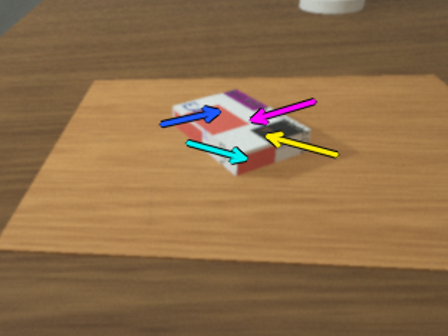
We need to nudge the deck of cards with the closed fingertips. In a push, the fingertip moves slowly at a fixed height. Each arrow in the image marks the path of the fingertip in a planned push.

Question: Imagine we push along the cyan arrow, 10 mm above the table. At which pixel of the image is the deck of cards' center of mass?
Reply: (236, 127)

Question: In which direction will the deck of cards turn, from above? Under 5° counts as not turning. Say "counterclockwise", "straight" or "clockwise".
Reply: counterclockwise
